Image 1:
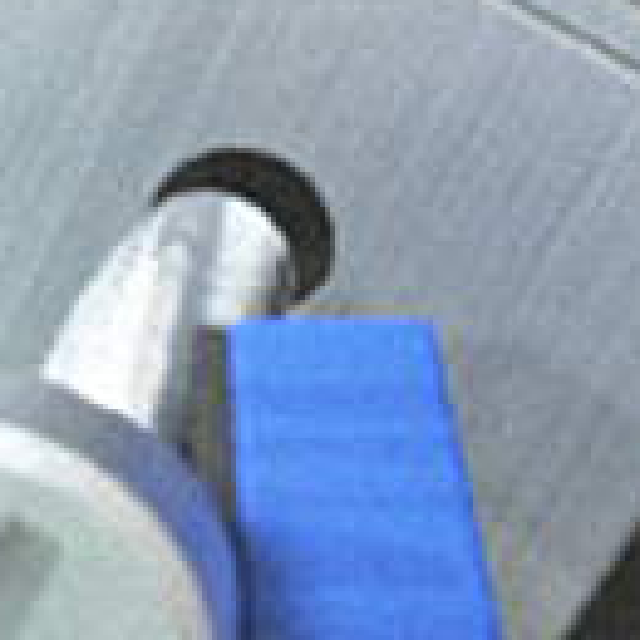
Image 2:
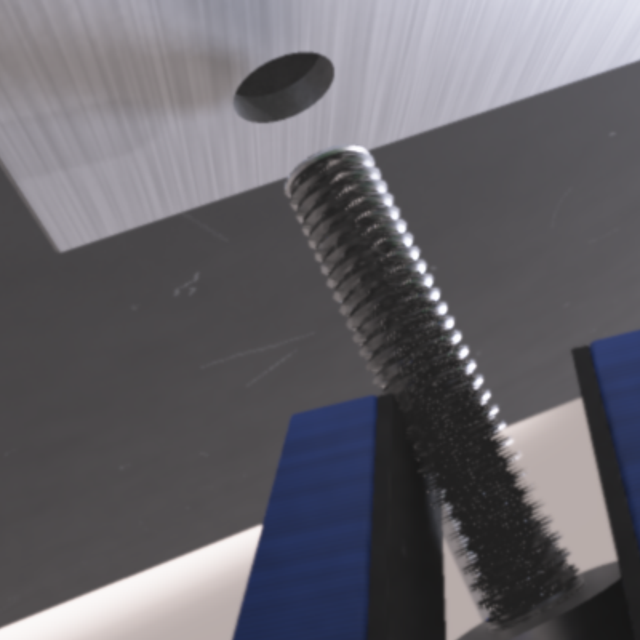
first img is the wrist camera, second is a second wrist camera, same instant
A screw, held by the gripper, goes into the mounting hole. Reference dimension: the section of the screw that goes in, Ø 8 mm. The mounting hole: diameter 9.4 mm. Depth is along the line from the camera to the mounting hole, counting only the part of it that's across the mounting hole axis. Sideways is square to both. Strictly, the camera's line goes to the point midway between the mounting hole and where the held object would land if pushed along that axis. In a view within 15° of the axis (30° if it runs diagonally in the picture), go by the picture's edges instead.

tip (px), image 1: [207, 274]
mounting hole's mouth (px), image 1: [238, 242]
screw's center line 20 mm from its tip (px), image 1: [118, 416]
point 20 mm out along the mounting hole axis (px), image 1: [159, 370]
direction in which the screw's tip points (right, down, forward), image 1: [0.24, -0.36, 0.90]
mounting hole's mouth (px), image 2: [284, 89]
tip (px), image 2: [326, 170]
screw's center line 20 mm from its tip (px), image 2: [428, 382]
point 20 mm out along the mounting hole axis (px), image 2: [381, 289]
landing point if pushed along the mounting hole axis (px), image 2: [288, 92]
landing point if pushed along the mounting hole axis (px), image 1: [237, 227]

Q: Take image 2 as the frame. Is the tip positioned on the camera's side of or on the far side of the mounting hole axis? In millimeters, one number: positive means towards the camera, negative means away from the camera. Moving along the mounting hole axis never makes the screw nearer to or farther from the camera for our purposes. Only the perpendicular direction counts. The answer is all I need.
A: -0.7

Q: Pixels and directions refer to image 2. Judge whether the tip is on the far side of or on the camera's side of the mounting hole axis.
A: far side

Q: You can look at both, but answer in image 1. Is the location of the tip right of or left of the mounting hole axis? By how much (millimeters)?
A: 0.4 mm left

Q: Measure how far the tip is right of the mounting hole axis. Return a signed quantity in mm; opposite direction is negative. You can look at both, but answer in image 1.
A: -0.4

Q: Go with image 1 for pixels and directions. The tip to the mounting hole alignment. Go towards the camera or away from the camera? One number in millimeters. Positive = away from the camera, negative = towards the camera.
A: 0.6
